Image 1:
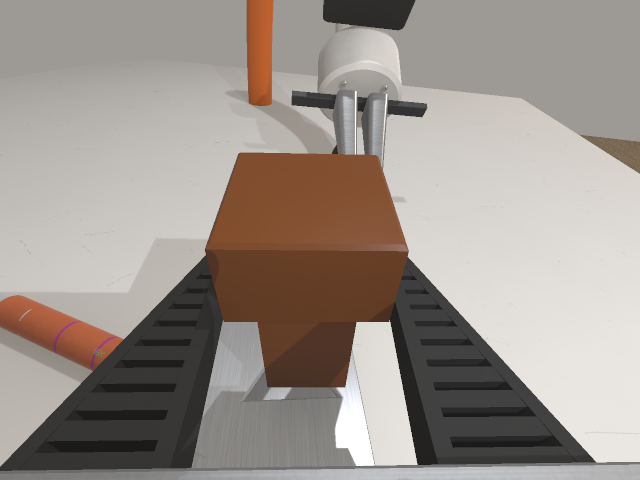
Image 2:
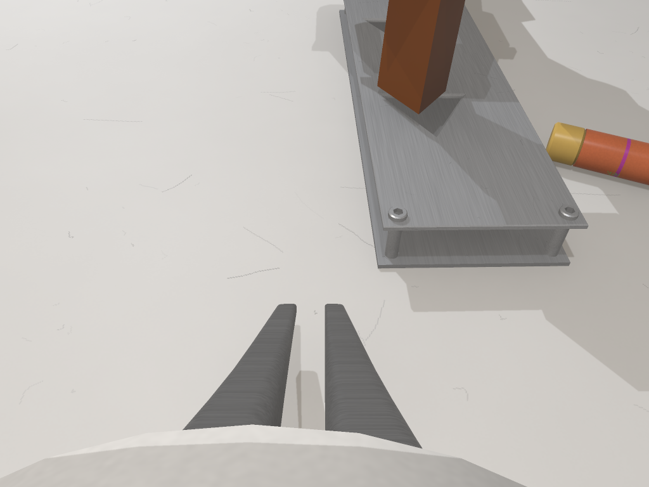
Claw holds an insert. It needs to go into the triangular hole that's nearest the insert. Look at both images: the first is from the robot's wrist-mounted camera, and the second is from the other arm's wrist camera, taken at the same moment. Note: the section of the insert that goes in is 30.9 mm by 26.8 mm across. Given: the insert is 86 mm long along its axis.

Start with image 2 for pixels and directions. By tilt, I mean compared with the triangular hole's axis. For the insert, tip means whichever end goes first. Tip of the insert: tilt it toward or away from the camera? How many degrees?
Away, 7°
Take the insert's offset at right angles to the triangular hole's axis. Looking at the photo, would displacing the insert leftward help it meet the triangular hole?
No
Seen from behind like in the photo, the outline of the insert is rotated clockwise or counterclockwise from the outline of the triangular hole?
clockwise
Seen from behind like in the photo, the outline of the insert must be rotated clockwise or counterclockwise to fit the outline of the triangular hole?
counterclockwise
